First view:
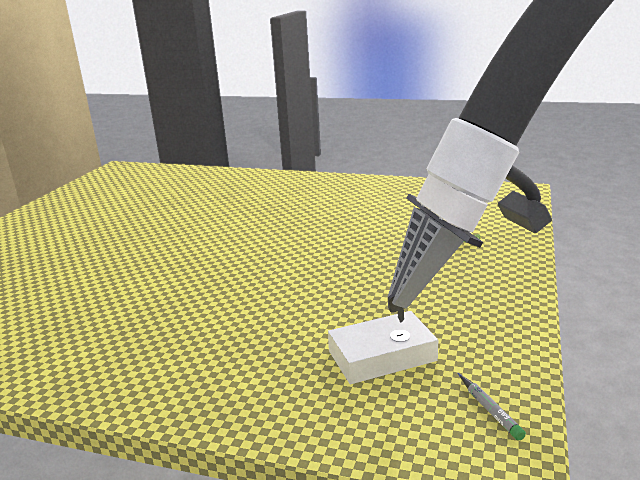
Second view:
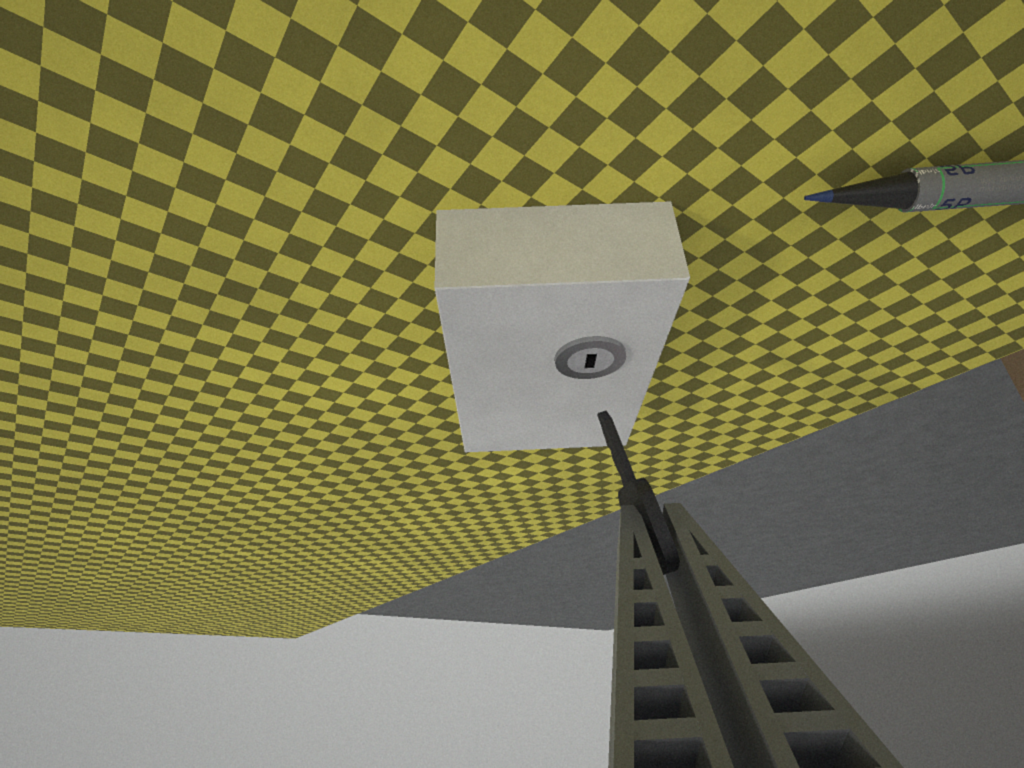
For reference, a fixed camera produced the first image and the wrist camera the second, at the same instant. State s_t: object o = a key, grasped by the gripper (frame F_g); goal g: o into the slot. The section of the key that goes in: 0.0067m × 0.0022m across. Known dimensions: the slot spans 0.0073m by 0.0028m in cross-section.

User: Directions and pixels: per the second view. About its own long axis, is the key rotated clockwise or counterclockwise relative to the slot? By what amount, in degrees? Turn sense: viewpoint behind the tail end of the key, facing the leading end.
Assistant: 0°
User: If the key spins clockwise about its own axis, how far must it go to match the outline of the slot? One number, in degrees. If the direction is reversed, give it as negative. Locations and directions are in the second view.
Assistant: 0
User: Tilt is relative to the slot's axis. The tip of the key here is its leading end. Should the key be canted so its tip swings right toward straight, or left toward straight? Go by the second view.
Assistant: Right
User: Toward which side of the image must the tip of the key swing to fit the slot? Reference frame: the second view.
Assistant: Right
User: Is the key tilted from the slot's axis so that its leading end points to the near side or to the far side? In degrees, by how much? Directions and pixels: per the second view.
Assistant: Near side, 13°
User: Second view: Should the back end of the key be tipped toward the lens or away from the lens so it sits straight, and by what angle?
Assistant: Toward the lens, 13°
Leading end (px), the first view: (400, 321)
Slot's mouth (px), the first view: (400, 335)
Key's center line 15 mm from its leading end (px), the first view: (400, 311)
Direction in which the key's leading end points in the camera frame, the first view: [0.12, 0.72, 0.69]
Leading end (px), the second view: (601, 412)
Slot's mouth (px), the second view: (590, 361)
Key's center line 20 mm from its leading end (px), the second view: (630, 485)
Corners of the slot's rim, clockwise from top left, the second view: (586, 353), (597, 353), (594, 367), (584, 368)
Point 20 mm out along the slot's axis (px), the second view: (599, 426)
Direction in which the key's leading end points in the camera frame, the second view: [-0.31, -0.90, 0.32]
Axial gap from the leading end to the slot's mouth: 16.1 mm
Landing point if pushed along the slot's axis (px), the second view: (594, 360)
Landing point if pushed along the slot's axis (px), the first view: (400, 335)
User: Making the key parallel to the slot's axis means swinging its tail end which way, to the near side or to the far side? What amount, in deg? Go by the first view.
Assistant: Far side, 19°
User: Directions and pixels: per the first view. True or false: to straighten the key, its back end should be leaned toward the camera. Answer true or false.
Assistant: false
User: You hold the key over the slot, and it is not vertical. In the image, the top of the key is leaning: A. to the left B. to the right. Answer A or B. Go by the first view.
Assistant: A
